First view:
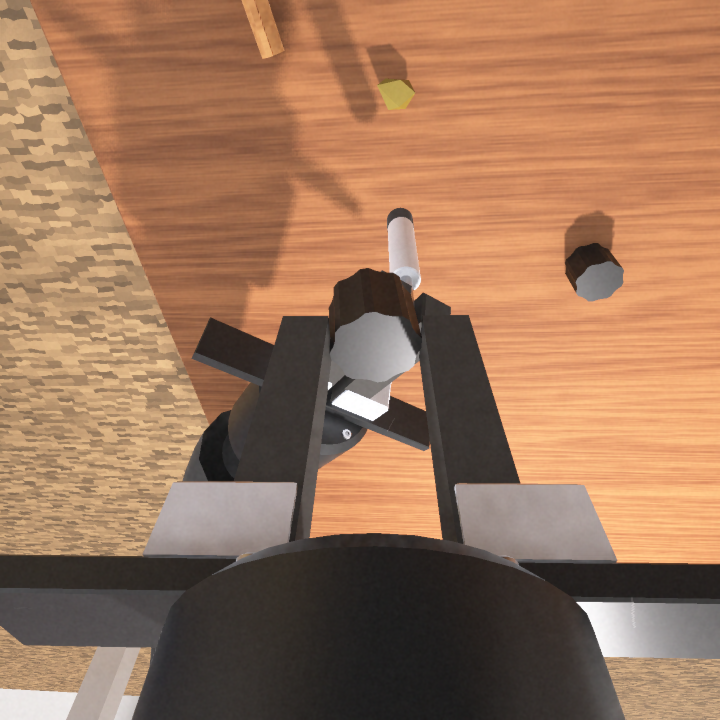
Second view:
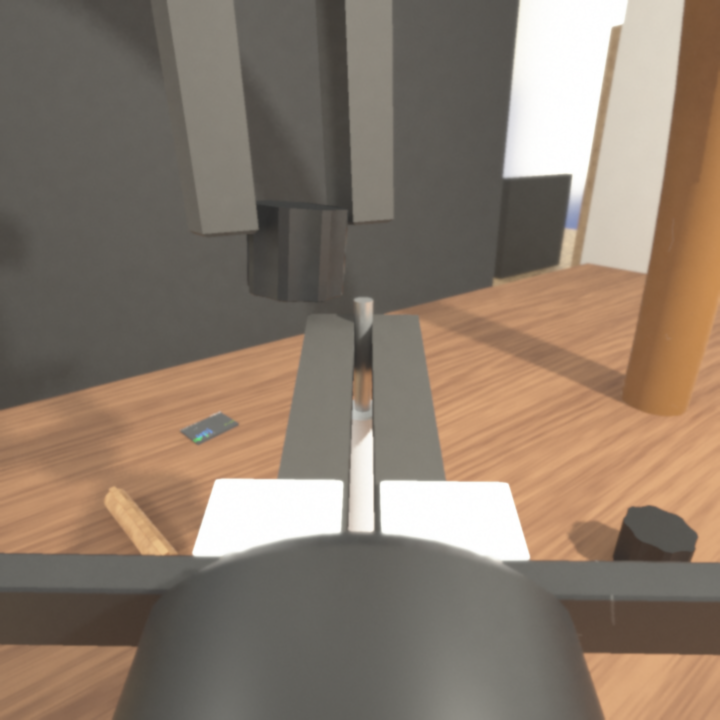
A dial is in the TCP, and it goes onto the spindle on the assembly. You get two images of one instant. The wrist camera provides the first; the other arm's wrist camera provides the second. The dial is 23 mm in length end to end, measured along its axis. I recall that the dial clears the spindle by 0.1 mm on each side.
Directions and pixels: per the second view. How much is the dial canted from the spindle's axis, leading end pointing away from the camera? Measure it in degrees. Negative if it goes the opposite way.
-2
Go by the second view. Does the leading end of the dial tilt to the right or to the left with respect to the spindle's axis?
left
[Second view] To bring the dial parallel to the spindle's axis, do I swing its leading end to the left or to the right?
right
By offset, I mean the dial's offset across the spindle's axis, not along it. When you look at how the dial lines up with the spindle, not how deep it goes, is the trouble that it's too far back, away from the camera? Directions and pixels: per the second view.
Yes
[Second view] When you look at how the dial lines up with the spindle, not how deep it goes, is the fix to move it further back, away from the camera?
No
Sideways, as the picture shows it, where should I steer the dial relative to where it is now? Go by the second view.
Further right
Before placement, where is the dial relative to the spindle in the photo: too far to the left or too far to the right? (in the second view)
It's too far to the left.
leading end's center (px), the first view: (370, 303)
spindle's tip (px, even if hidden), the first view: (410, 334)
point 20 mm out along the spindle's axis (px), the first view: (414, 373)
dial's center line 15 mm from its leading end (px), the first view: (373, 331)
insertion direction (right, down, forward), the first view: [0.02, -0.67, 0.74]
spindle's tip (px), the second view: (363, 300)
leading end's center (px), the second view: (295, 290)
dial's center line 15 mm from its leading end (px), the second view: (296, 237)
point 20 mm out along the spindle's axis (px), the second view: (364, 226)
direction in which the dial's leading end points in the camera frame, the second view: [-0.08, 0.92, 0.38]
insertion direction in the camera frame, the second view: [-0.01, 0.91, 0.42]
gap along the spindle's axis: 1 mm
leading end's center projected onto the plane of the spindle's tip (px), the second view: (295, 294)
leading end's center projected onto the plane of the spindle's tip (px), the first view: (370, 301)
